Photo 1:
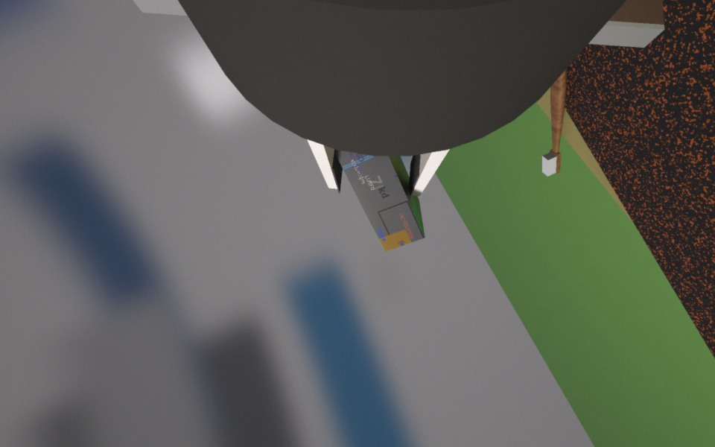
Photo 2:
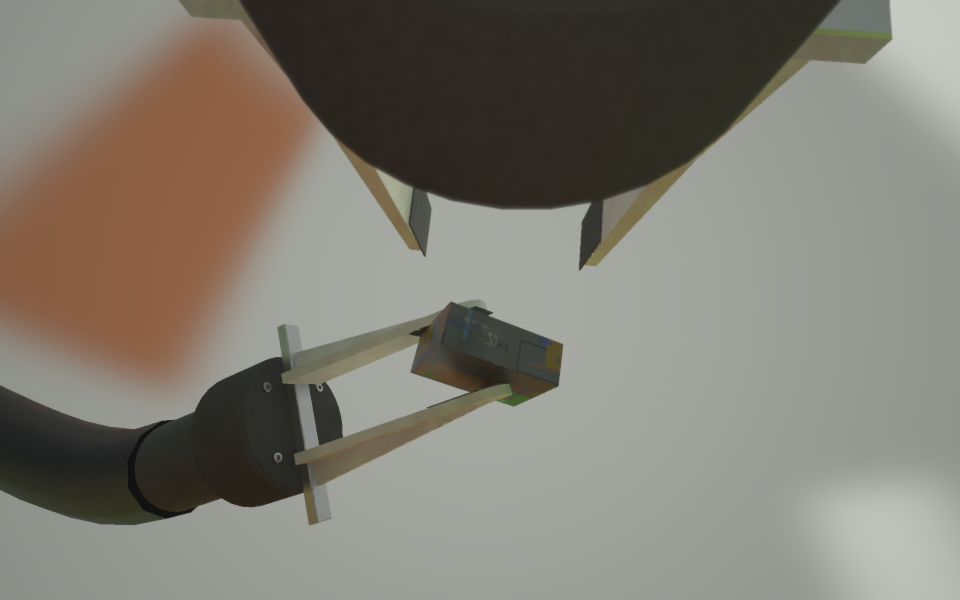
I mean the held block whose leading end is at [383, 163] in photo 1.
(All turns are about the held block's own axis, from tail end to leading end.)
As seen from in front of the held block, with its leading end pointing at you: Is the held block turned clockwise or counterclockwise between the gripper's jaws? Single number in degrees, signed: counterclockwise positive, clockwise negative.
-29
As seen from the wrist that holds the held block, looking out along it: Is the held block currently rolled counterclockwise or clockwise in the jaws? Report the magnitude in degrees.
counterclockwise, 29 deg
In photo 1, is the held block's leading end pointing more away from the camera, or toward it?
away
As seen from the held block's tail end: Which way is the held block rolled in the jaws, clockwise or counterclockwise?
counterclockwise
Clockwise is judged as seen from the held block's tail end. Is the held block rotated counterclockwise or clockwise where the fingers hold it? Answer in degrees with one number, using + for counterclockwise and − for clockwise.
29
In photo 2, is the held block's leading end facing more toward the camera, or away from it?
toward
